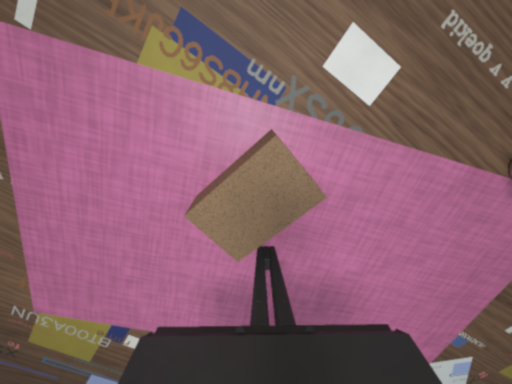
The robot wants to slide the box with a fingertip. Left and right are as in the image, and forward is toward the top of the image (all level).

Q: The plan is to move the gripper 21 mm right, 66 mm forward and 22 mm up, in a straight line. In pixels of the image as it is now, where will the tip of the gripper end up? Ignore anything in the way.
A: [303, 186]

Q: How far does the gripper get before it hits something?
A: About 27 mm

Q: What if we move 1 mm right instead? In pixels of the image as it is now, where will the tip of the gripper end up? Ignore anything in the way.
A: [267, 250]

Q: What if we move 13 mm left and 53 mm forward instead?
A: [249, 192]
